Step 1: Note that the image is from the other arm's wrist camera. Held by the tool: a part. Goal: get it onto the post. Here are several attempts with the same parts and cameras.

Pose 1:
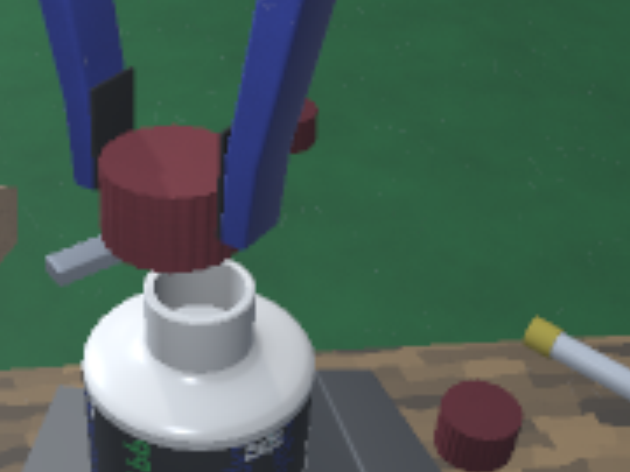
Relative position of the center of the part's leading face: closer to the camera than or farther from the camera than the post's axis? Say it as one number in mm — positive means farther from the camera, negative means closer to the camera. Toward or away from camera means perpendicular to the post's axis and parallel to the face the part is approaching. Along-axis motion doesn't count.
5.6
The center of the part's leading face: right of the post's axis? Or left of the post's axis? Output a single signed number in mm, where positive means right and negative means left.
-6.5

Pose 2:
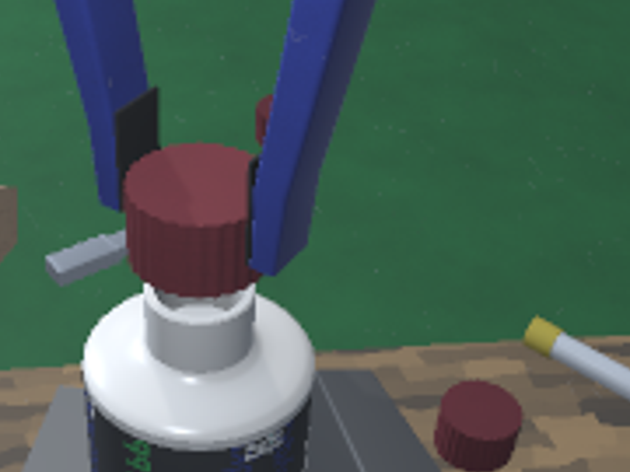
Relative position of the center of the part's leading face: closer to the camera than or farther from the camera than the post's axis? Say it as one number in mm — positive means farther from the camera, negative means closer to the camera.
0.0
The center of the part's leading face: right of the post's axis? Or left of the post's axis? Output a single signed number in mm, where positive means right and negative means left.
0.0

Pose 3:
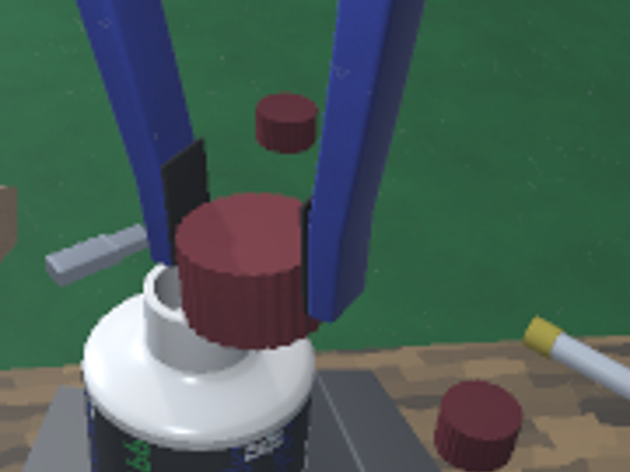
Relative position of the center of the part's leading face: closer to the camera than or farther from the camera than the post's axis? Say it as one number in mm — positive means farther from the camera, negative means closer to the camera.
-11.2
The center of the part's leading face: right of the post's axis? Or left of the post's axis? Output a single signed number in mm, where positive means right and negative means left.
13.6

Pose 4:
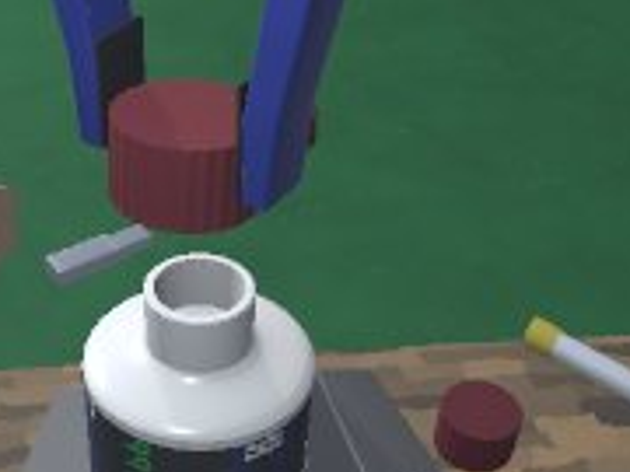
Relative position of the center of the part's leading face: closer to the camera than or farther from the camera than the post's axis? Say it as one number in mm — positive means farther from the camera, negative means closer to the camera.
-5.1
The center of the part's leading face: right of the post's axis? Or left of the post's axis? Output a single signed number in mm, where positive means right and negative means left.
-3.2

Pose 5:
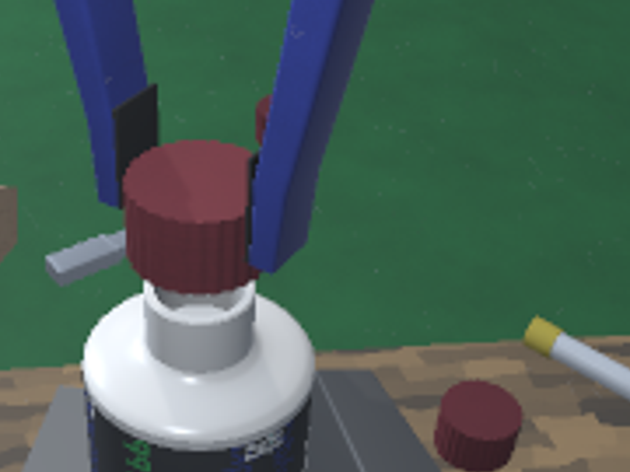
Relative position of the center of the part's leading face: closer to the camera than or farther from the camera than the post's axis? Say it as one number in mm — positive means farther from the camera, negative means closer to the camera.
-0.2
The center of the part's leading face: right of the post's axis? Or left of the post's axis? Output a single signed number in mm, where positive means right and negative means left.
-0.2
